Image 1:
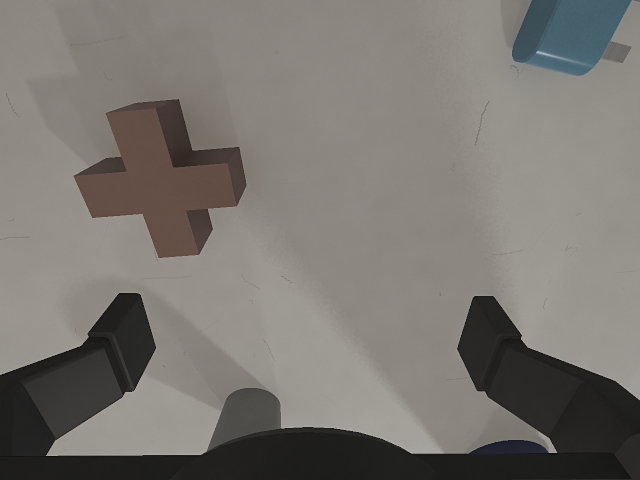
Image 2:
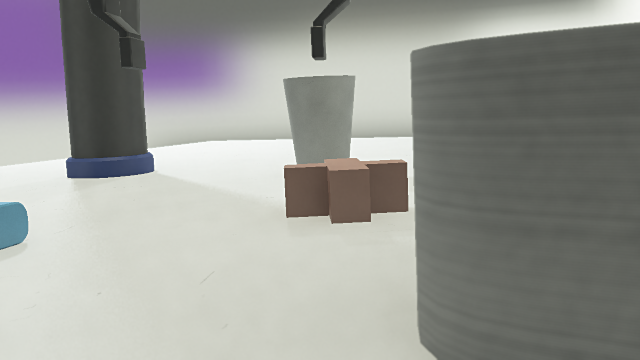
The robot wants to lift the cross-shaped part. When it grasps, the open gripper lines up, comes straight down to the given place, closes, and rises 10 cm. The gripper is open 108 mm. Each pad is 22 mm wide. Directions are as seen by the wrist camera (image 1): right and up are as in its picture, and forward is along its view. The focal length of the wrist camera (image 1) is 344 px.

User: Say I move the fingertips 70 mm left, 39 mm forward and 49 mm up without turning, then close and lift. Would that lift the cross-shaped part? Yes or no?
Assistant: No
